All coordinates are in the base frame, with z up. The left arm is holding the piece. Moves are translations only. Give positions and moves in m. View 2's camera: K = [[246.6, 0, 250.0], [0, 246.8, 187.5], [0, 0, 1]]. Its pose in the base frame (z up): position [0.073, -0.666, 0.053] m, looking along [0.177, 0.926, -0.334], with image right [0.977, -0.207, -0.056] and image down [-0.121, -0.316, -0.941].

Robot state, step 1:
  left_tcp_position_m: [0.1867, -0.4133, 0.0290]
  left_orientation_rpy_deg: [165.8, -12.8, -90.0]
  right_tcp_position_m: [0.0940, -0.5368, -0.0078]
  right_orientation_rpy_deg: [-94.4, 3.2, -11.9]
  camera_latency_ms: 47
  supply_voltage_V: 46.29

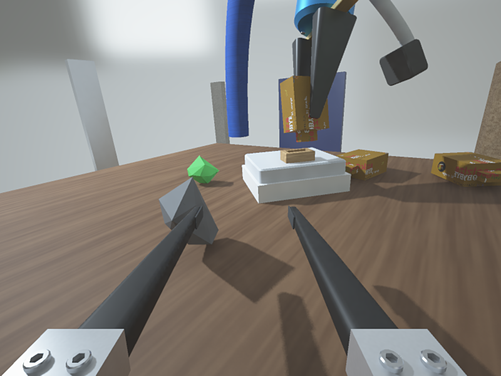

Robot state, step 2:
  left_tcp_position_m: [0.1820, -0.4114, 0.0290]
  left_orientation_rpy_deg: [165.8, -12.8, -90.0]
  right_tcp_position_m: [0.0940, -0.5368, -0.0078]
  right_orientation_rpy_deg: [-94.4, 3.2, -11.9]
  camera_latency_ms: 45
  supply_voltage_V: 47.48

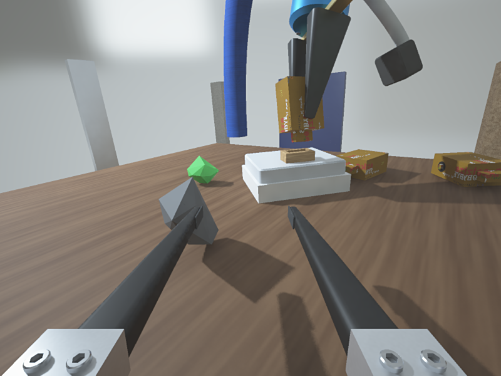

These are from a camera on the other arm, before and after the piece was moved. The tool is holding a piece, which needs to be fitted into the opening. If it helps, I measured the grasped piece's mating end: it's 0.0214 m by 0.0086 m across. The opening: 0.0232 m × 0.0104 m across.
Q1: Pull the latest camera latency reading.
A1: 45 ms
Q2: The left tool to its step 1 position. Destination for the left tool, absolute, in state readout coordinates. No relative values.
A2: [0.1867, -0.4133, 0.0290]
